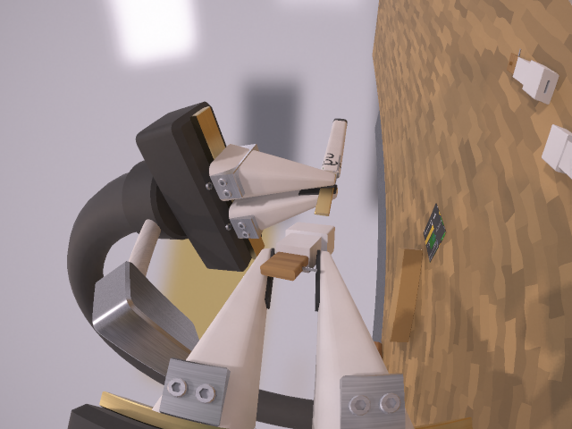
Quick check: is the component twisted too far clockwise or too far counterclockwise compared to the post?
counterclockwise
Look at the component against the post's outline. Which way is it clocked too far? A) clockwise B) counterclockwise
B
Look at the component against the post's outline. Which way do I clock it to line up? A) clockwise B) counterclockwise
A
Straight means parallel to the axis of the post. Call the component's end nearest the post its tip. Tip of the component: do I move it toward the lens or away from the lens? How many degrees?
Toward the lens, 24.4°
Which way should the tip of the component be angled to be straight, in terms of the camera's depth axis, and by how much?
Toward the camera, 24.4°
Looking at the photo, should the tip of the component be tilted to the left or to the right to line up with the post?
To the left.
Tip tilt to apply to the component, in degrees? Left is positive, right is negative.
+13.3°
